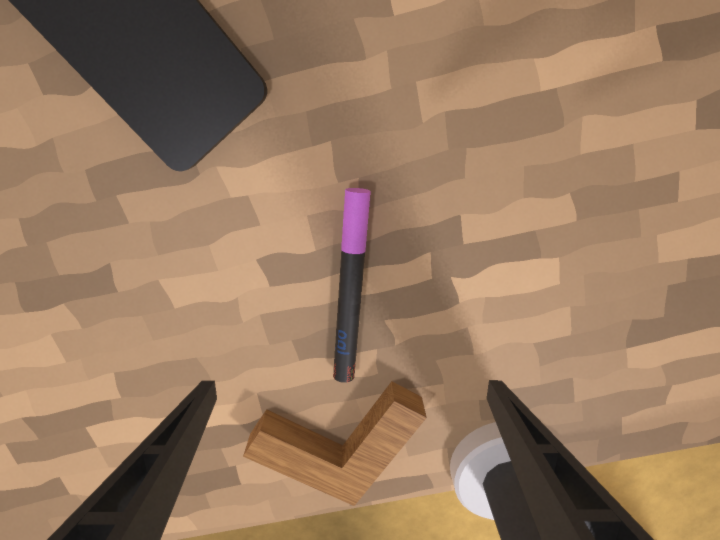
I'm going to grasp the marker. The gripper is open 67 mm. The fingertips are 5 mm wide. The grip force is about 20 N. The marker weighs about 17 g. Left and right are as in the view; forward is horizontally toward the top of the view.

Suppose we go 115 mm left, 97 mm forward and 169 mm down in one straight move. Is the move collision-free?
Yes
